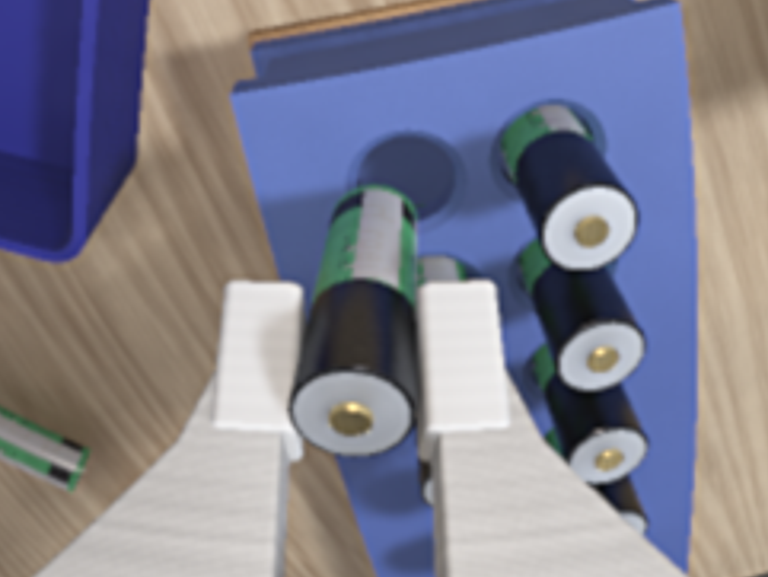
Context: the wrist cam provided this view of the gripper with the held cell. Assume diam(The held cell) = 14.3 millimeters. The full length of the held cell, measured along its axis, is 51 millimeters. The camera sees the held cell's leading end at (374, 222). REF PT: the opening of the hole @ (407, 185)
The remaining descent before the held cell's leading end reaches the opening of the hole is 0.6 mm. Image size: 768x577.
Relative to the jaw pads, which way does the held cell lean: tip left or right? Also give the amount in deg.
right, 4°
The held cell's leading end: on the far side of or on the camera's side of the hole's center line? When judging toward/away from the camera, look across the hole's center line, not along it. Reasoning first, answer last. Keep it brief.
Tip at (374, 222), hole at (407, 185)
Gap along the axis ≈ 0.6 mm
Pushed straight in, it lands at (374, 220)
Its miss has a component of 32.7 px away from the camera
Scale that way ≈ 5.18 px/mm
Offset = 32.7 / 5.18 = 6.3 mm
Final answer: far side
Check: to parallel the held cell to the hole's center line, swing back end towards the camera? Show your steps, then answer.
If it were straight, the held cell would be seen about 29° from end-on
It's seen about 27° from end-on
Its back end leans 29 - 27 = 2° towards the camera, so its tip points away from the camera
Final answer: no
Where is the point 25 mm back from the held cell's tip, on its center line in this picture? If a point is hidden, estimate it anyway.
(365, 301)
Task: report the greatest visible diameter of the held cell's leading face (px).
85 px
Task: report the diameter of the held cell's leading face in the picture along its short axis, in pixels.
73 px
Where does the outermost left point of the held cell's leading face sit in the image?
(331, 223)
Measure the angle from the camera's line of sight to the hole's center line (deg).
27°
